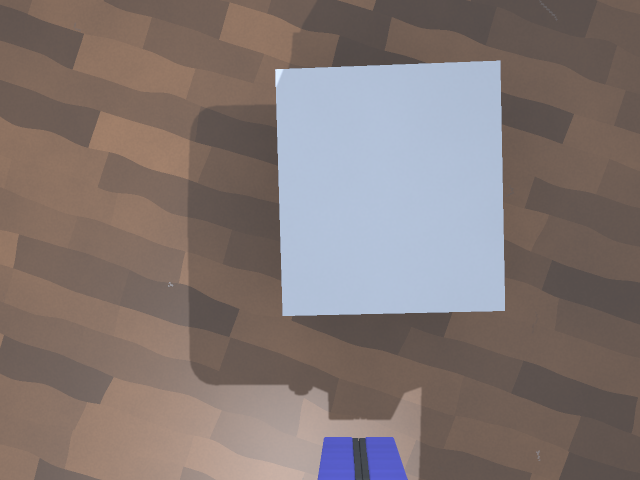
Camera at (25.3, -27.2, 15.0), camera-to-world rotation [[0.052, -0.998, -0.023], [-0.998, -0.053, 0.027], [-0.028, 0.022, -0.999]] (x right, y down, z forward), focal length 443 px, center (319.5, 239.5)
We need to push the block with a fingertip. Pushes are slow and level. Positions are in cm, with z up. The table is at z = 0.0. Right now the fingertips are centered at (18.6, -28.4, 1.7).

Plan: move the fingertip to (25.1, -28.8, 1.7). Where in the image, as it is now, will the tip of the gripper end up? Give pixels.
(384, 241)

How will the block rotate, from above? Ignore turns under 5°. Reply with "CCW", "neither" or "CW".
neither

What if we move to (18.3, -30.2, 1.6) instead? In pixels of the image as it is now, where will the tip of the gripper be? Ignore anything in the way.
(418, 466)

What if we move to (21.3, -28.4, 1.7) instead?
(363, 364)

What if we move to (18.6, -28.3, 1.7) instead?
(357, 454)
